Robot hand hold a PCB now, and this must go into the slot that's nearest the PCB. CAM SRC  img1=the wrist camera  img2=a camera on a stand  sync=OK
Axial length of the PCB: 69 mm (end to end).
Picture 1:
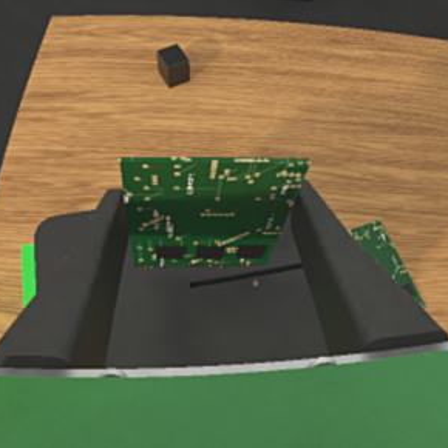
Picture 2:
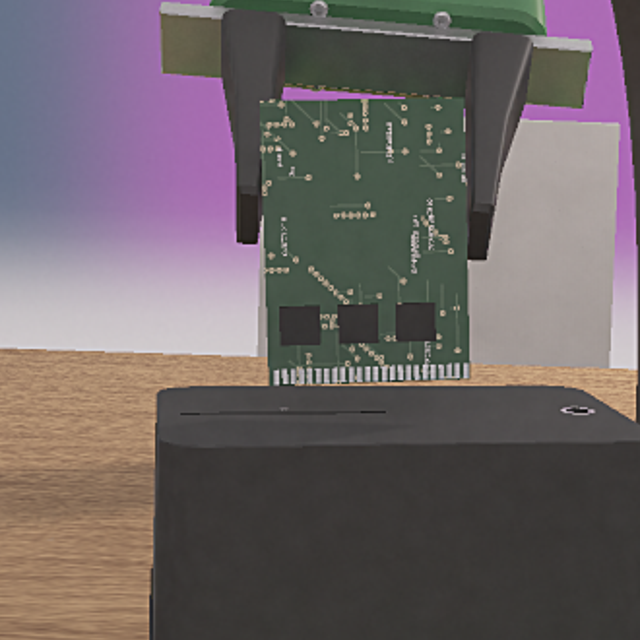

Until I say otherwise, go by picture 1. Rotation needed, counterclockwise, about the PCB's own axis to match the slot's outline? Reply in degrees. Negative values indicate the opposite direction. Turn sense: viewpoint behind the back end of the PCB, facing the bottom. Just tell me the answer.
8

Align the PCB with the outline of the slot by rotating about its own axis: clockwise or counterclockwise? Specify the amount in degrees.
8 degrees counterclockwise

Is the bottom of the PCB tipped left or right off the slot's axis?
left

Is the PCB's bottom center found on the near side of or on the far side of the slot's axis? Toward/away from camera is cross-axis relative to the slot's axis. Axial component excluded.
near side

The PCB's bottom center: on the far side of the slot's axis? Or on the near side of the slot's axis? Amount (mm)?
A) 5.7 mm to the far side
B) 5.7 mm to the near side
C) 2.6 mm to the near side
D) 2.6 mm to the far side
C

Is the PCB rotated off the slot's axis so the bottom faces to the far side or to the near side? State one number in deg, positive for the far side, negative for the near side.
-1
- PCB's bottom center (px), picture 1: [200, 265]
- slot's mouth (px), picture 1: [253, 274]
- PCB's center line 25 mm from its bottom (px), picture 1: [204, 236]
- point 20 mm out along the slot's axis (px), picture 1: [258, 254]
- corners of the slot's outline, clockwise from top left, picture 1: [189, 282], [313, 260], [314, 265], [190, 288]
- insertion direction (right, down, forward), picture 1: [-0.06, 0.50, 0.86]
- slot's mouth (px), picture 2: [285, 413]
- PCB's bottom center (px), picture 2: [370, 382]
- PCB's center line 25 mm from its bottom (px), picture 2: [367, 281]
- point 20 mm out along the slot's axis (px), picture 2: [287, 332]
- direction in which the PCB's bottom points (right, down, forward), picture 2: [0.02, 1.00, 0.09]
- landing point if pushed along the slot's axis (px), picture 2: [369, 415]
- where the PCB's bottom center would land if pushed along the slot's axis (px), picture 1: [200, 273]

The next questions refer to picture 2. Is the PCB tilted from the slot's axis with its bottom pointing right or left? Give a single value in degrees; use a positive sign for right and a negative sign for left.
3
